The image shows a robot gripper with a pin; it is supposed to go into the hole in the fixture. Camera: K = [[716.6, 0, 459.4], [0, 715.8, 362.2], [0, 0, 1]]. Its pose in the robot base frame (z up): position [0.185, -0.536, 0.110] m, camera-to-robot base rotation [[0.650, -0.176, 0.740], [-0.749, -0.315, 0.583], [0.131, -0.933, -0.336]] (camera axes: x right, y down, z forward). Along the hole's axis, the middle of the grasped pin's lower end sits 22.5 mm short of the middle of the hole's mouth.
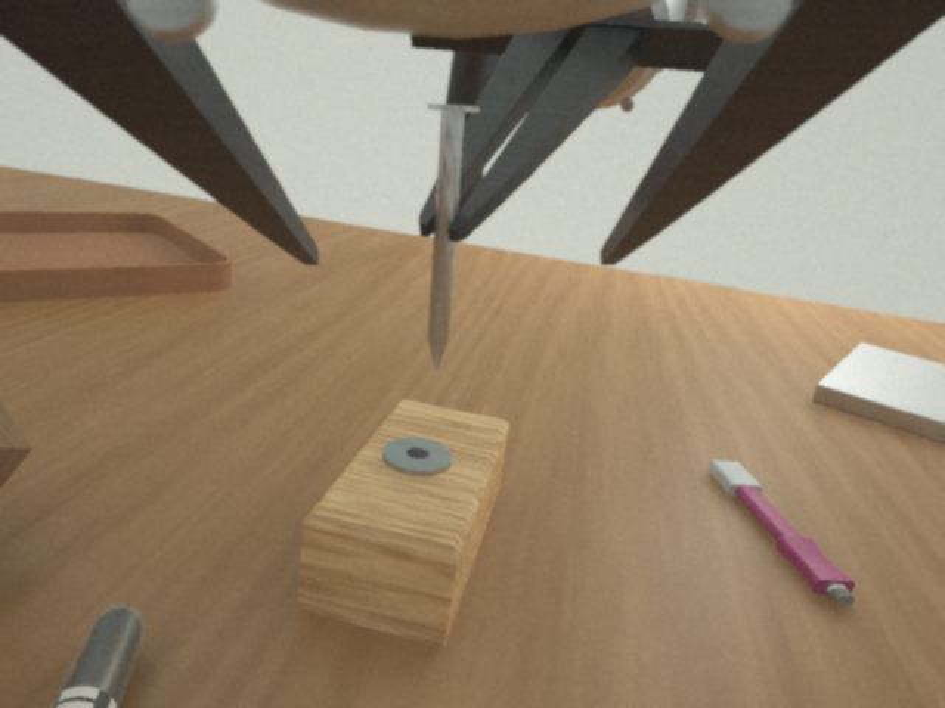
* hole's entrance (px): (417, 453)
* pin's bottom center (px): (436, 369)
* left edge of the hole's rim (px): (406, 451)
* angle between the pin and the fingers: 64°
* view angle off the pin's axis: 71°
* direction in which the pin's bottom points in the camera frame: [-0.07, 0.95, 0.31]
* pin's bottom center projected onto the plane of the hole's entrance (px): (425, 451)
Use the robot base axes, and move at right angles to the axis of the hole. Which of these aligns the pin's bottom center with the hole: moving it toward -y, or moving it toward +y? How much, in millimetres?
+y, 0.4 mm
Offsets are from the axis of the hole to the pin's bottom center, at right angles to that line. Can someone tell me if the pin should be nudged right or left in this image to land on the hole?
It should be nudged left.
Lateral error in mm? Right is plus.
1.9 mm
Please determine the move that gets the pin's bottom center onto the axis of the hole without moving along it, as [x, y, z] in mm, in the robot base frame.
[-2.5, 0.4, 0.0]
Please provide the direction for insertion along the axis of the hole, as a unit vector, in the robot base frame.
[0.00, 0.00, -1.00]
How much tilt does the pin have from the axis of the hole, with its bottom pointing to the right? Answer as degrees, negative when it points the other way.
3
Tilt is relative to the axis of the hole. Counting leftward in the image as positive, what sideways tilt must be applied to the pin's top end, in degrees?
-3°
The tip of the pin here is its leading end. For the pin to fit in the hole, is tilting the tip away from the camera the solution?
Yes
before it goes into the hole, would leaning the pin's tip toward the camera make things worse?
yes
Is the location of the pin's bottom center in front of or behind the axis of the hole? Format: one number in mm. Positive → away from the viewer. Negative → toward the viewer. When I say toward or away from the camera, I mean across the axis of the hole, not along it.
1.6
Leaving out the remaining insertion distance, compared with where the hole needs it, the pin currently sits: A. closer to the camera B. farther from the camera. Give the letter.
B
